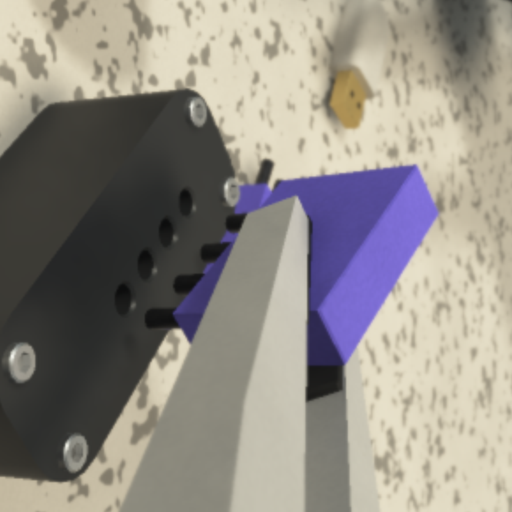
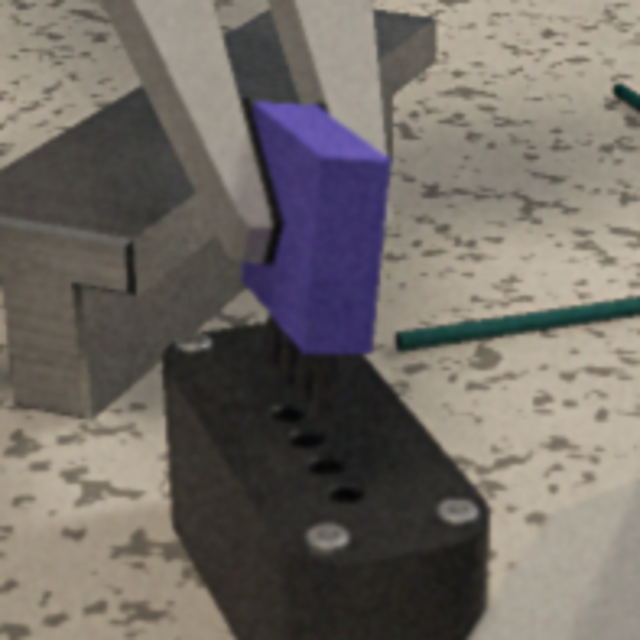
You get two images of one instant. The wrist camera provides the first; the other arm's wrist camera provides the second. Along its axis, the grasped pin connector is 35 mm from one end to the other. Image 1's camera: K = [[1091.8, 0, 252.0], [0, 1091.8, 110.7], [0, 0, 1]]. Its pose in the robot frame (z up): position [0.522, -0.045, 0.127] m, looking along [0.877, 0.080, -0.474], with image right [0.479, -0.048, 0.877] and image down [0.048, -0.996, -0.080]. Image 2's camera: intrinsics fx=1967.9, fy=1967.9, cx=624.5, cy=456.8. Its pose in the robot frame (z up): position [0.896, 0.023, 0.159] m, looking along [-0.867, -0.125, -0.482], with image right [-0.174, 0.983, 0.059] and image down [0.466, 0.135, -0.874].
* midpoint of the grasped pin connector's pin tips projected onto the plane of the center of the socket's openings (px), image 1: (151, 269)
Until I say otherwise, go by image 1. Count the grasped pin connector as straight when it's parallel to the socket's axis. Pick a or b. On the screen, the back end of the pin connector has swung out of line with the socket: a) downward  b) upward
b
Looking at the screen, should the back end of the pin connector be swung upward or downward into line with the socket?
downward
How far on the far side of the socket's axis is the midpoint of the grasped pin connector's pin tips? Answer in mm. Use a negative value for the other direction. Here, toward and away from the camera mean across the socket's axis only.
-2
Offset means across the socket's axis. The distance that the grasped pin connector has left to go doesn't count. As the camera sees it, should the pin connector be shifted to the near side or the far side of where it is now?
the far side
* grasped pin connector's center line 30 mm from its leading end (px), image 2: (316, 169)
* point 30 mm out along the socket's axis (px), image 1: (326, 244)
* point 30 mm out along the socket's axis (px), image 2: (312, 246)
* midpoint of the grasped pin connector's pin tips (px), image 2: (297, 388)
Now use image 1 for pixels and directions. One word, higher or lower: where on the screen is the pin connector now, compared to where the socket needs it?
lower
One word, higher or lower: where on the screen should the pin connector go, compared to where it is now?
higher
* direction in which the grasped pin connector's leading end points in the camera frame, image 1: [-0.77, 0.13, 0.62]
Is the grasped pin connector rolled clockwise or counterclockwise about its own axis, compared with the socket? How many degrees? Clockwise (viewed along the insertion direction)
clockwise, 4 degrees
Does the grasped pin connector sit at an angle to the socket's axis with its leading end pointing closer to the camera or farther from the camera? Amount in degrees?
farther, 11 degrees
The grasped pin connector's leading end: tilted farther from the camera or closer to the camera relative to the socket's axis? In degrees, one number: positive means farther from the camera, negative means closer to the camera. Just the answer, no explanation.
11
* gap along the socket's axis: 8 mm
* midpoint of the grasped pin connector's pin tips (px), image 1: (193, 269)
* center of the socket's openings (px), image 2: (316, 451)
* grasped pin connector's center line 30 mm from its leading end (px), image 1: (352, 259)
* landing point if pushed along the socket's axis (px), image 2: (298, 440)
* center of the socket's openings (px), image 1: (158, 248)
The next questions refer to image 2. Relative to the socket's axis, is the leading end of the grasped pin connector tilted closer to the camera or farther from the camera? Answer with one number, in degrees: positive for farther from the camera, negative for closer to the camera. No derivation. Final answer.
-9
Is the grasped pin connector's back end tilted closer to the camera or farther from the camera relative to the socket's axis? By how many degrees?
farther, 9 degrees
